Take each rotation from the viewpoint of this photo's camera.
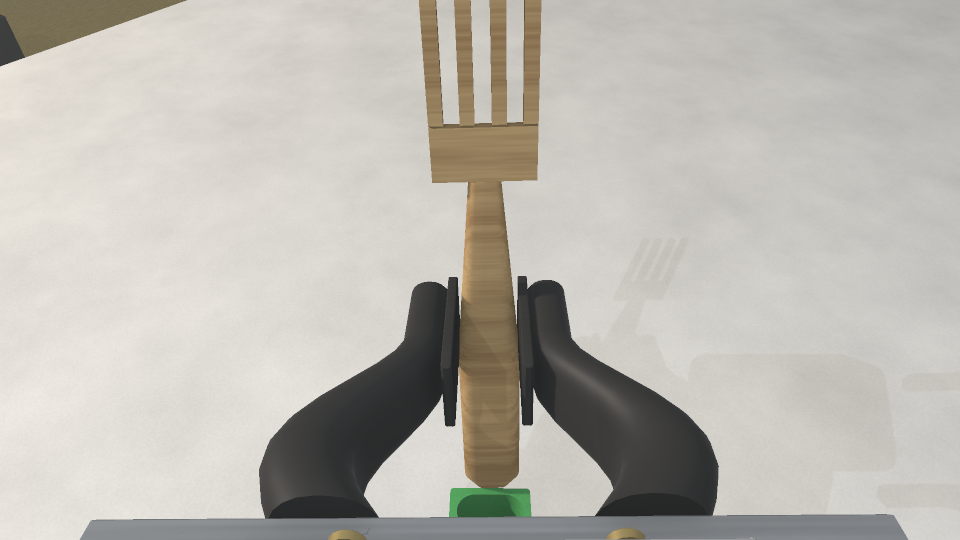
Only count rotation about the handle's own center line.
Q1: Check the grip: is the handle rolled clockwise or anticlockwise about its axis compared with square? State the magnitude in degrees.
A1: anticlockwise, 1°
